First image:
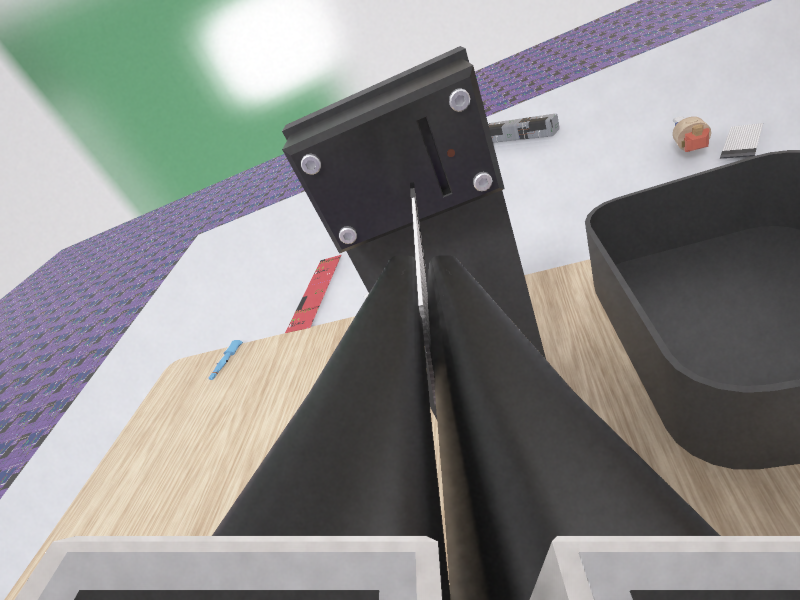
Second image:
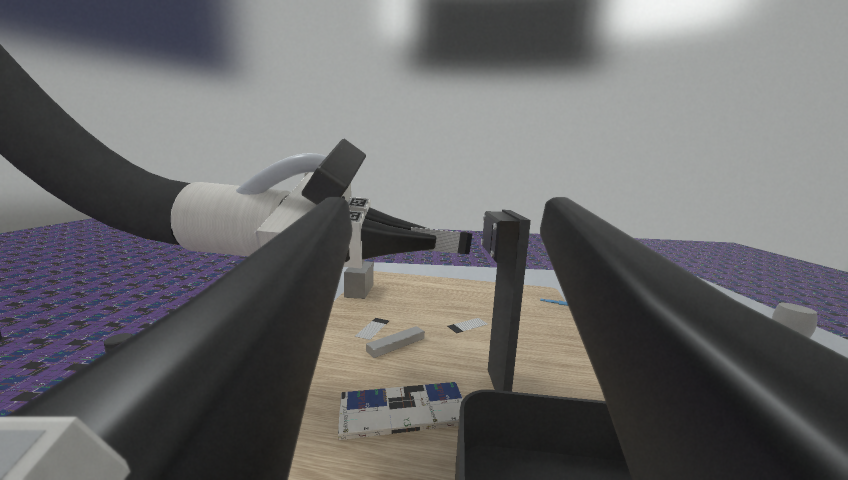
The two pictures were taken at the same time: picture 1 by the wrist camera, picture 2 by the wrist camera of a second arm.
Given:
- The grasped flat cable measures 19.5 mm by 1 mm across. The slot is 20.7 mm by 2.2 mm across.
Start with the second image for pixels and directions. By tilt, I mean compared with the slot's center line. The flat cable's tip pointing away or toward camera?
toward
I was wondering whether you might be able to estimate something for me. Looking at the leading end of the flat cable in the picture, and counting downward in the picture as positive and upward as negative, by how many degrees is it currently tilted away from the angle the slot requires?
+4°
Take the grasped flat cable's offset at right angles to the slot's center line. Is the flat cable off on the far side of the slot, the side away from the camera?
Yes
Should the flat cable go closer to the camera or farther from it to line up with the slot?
Closer
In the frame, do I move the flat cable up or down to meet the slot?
up
